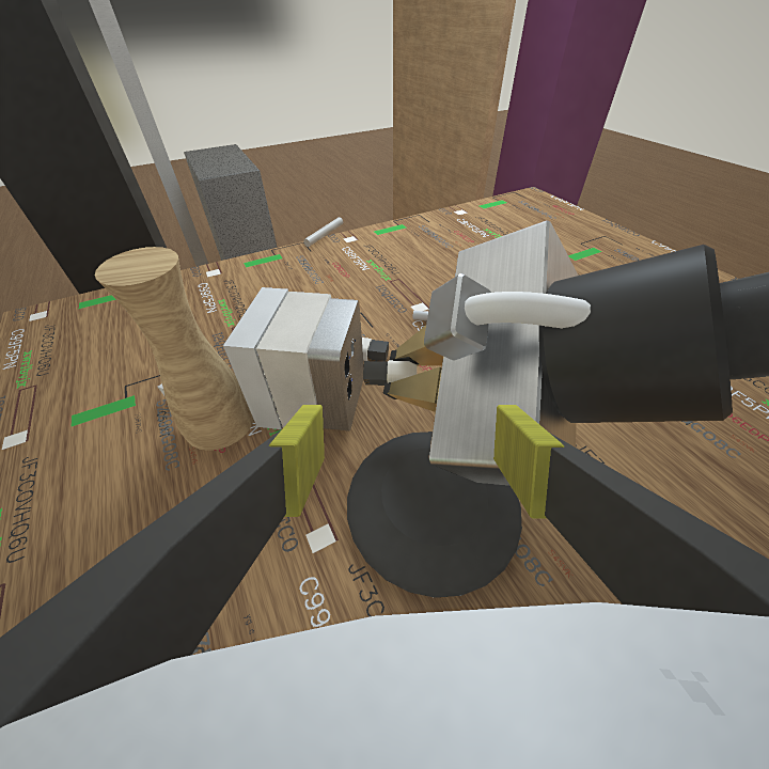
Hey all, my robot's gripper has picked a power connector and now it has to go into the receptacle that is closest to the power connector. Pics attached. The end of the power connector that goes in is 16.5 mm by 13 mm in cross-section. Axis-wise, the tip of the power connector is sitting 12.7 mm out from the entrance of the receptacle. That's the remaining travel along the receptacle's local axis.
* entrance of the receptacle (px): [346, 366]
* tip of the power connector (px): [364, 373]
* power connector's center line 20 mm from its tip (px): [392, 374]
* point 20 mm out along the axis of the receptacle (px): [374, 368]
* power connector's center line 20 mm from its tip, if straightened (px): [392, 376]
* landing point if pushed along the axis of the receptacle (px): [347, 372]
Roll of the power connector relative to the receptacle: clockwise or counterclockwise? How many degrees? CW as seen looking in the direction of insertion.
24° counterclockwise
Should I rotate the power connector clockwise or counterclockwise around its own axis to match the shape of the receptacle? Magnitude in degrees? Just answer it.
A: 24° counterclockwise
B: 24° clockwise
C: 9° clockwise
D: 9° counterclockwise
B
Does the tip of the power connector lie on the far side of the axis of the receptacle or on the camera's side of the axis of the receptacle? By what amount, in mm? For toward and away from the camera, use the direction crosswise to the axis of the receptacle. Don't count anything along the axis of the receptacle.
Can't tell exactly from this view: probably between 9.0 mm to the camera's side and 7.0 mm to the far side. A closer look or another angle would help.
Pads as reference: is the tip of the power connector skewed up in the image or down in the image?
down
